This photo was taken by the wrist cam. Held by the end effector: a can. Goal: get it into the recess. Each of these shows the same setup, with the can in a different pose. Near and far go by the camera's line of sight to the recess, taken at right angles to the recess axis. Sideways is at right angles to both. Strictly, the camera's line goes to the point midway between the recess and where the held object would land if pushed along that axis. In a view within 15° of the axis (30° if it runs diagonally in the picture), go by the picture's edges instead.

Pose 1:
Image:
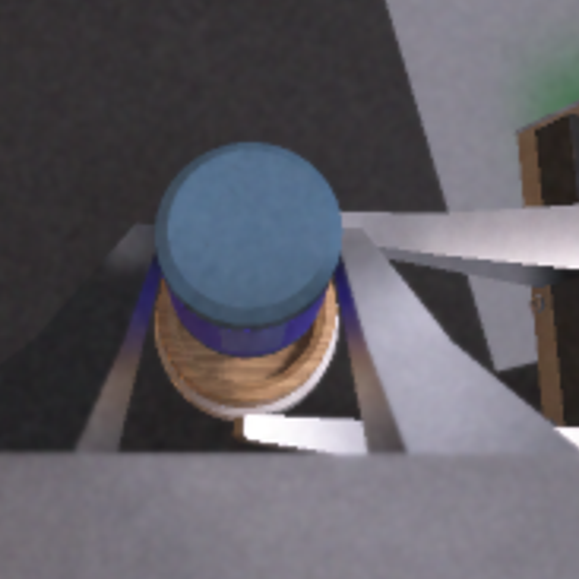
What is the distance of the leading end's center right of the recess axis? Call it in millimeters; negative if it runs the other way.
0

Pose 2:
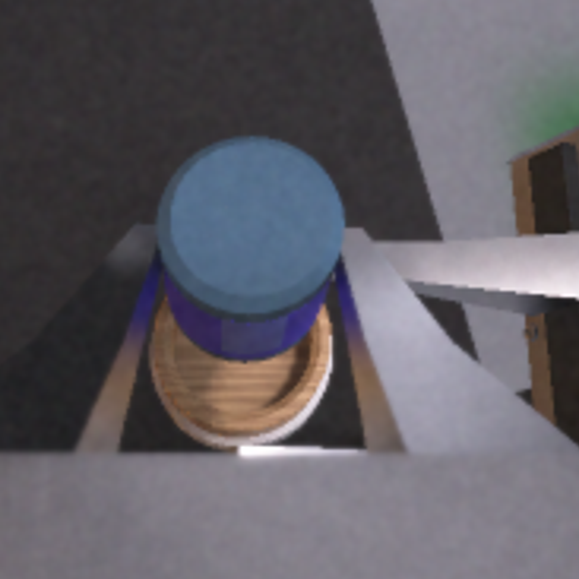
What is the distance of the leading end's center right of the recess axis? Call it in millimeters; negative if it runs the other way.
0

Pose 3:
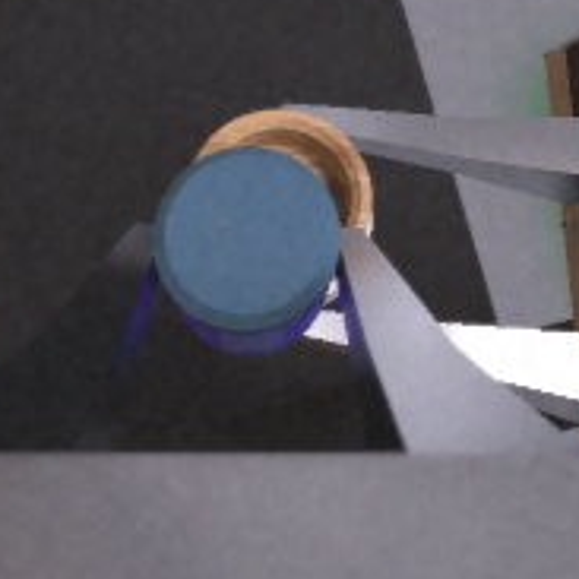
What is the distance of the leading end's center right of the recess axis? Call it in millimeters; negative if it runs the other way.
-4

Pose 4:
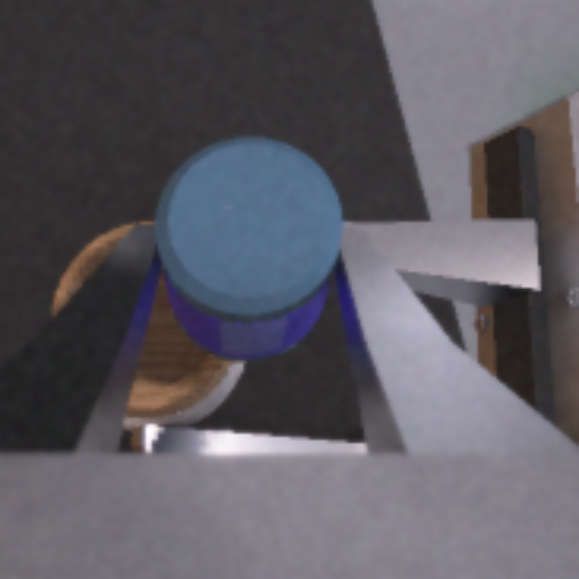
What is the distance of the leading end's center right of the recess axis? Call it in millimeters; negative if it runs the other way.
19

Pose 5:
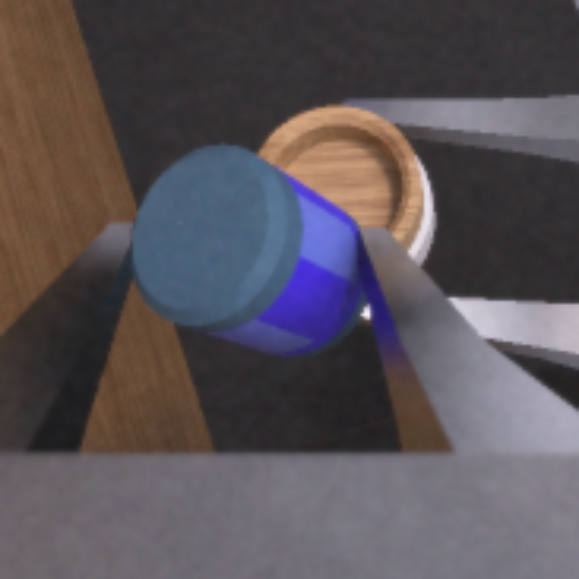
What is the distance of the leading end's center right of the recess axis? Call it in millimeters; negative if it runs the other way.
-13

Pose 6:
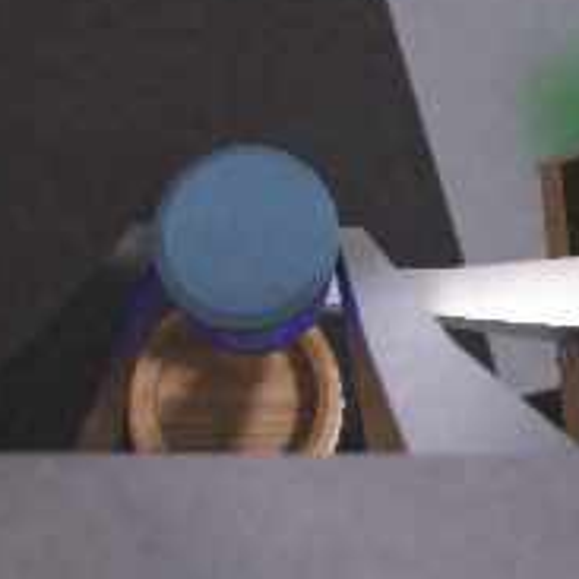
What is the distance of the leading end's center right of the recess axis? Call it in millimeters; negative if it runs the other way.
2

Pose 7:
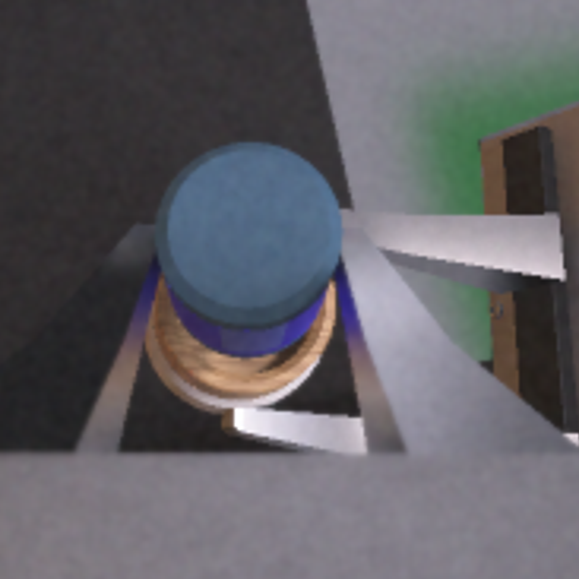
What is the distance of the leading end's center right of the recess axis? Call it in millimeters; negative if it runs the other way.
-3

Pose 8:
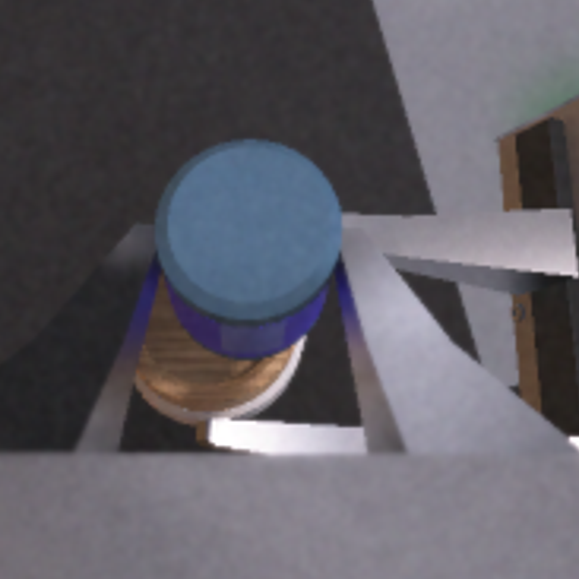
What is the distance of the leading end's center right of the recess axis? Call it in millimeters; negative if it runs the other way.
7
